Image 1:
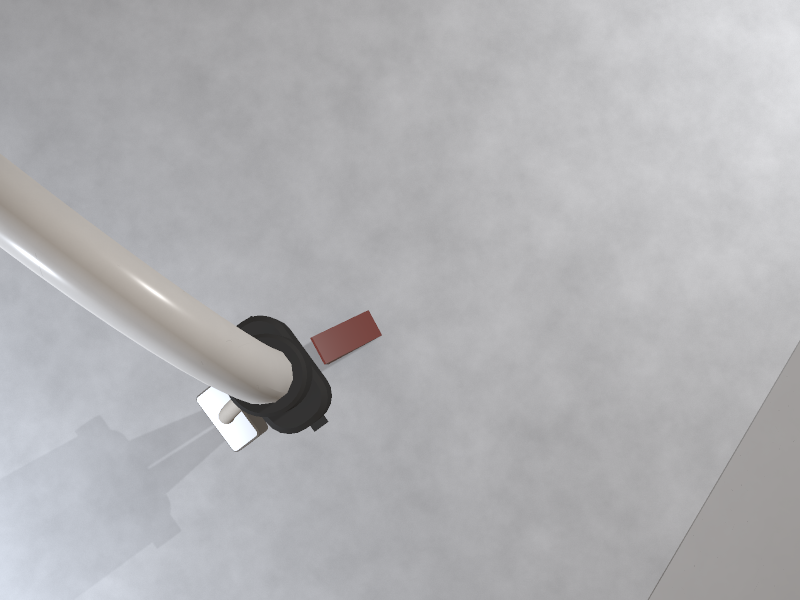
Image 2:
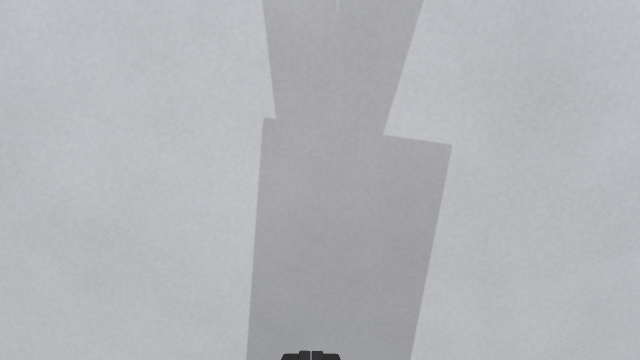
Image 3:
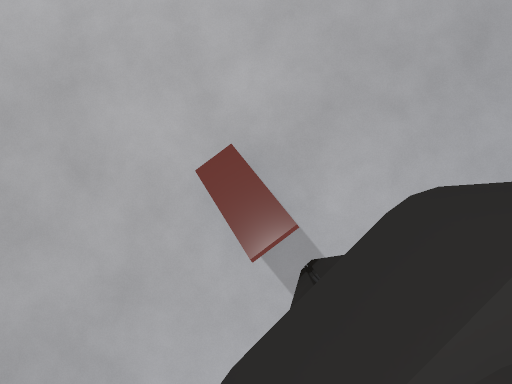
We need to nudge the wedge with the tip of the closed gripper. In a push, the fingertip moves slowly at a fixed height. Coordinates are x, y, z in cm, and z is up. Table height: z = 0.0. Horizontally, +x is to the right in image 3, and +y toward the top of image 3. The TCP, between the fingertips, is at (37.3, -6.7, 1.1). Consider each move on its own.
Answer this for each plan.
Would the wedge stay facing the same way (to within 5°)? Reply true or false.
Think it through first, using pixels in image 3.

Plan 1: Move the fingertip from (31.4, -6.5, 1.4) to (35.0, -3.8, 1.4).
Center of mass: (250, 207)
Path: (215, 266) to (274, 221)
Looking along the push, its line passes 1.6 cm right of the center of mass.
Pushing on the right turns it counterclockwise.
Answer: false

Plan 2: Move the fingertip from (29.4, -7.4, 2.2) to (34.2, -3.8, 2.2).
Center of mass: (250, 207)
Path: (179, 284) to (262, 222)
Looking along the push, its line passes 1.1 cm right of the center of mass.
Pushing on the right turns it counterclockwise.
Answer: false
